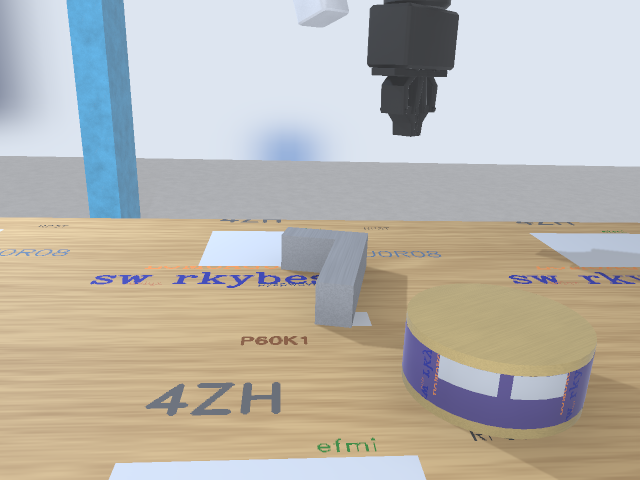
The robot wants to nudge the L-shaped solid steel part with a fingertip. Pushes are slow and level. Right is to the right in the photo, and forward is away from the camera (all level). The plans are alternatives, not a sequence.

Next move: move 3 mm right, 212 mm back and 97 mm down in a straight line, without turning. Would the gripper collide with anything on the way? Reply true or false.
true

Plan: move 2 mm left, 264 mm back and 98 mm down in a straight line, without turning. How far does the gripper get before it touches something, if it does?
About 199 mm

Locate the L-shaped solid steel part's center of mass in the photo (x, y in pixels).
(334, 266)

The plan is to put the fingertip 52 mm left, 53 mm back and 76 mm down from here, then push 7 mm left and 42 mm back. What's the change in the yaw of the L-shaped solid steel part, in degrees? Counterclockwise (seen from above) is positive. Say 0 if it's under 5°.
0

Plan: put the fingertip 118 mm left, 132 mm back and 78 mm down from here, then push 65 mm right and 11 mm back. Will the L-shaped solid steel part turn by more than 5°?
Yes.

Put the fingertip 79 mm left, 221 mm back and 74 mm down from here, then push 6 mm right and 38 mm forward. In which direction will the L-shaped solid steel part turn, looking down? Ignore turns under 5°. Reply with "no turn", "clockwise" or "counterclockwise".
no turn

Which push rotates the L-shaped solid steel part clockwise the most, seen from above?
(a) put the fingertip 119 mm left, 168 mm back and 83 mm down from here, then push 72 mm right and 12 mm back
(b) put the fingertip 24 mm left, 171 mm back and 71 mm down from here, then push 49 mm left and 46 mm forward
(b)

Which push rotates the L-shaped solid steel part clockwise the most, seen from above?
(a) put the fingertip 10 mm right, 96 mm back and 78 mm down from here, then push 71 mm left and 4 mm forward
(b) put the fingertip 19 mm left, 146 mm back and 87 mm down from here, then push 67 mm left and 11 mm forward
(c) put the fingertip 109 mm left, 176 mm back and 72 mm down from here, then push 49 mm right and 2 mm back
(b)

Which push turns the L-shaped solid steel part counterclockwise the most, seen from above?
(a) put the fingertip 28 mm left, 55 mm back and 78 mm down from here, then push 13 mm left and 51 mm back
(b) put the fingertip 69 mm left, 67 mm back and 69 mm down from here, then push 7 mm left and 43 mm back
(b)
